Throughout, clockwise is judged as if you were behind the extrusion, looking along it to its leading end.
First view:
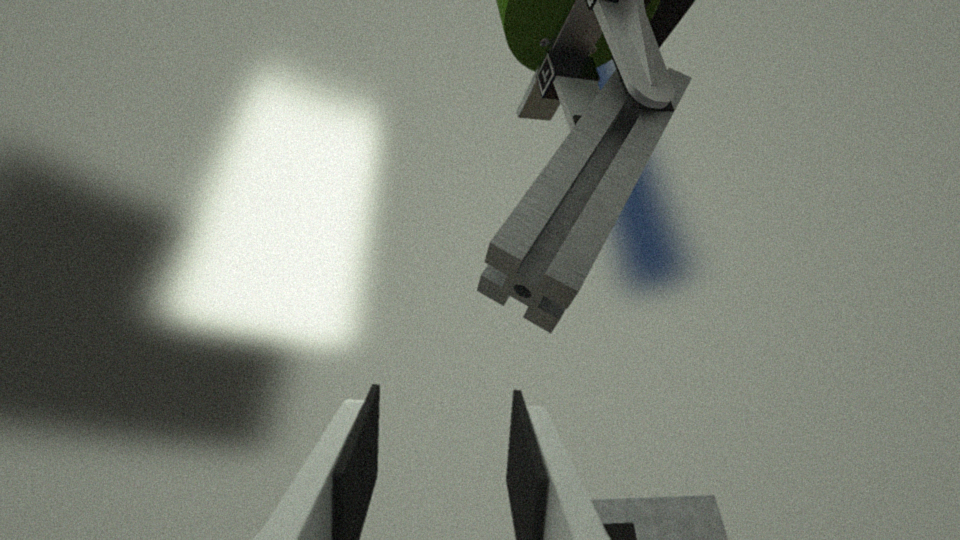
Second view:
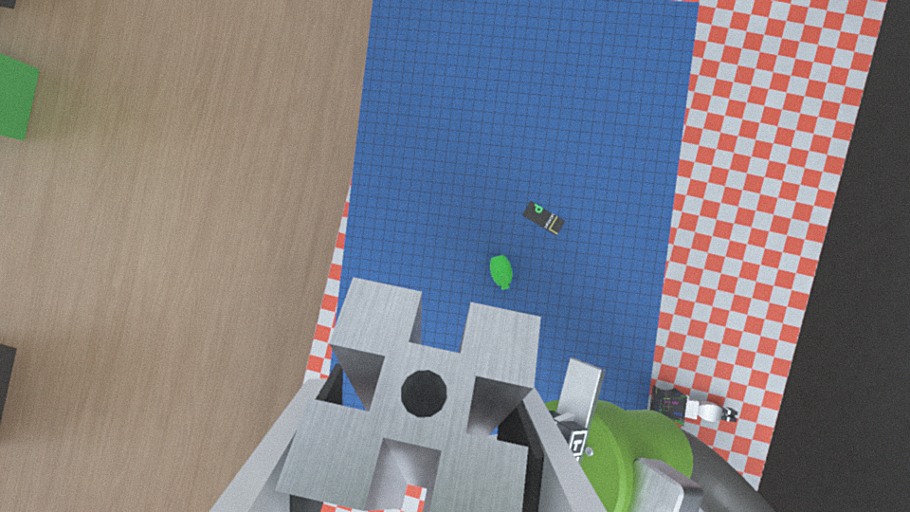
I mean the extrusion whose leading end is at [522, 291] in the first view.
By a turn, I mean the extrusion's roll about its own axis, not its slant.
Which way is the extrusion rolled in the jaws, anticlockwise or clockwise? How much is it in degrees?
10 degrees clockwise

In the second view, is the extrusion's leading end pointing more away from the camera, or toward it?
Away

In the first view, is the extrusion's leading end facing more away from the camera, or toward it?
Toward
